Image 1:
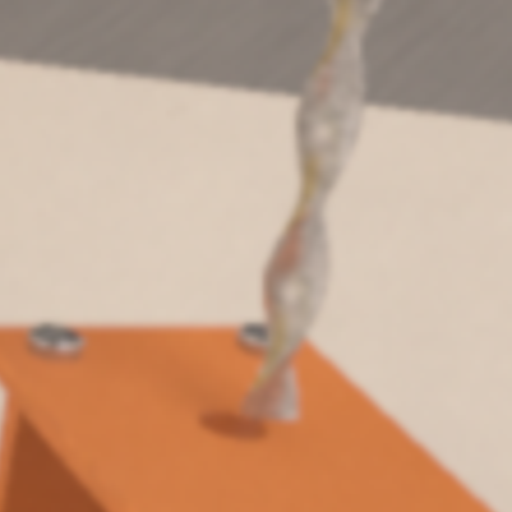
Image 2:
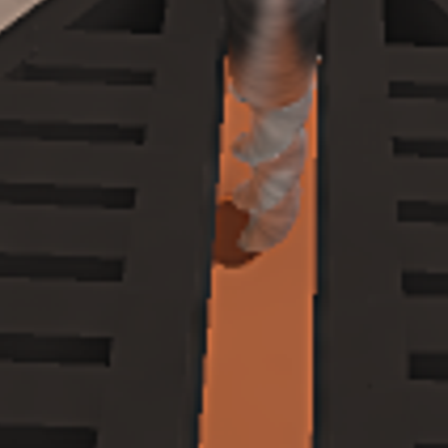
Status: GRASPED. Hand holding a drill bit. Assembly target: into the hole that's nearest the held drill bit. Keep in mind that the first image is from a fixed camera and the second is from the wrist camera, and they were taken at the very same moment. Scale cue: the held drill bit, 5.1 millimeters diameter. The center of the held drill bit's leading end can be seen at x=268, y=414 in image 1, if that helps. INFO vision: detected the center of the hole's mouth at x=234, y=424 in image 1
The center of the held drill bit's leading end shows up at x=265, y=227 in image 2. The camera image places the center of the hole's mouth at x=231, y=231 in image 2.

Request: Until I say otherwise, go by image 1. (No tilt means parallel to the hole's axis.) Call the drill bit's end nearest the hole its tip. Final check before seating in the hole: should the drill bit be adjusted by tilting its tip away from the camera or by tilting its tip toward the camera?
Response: It should be adjusted by tilting its tip 5.8° away from the camera.
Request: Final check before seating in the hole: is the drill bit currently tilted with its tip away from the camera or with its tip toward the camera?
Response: It is tilted with its tip 5.8° toward the camera.
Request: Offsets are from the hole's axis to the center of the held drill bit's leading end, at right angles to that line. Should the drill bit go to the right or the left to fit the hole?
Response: It should go to the left.
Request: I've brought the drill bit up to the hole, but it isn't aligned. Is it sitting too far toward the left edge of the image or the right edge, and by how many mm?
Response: The right edge, 2 mm
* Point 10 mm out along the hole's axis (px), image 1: x=257, y=309
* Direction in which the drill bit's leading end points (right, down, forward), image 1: [-0.15, 0.93, 0.35]
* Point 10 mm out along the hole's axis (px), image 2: x=235, y=212
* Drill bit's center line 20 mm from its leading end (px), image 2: x=268, y=158
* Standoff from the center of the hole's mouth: 2 mm
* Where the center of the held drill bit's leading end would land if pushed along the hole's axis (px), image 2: x=264, y=231
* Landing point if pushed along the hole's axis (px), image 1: x=263, y=434
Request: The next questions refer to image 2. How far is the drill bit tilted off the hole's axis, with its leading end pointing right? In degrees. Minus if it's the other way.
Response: 1.9
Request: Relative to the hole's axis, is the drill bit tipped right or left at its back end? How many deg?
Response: 1.9 degrees left
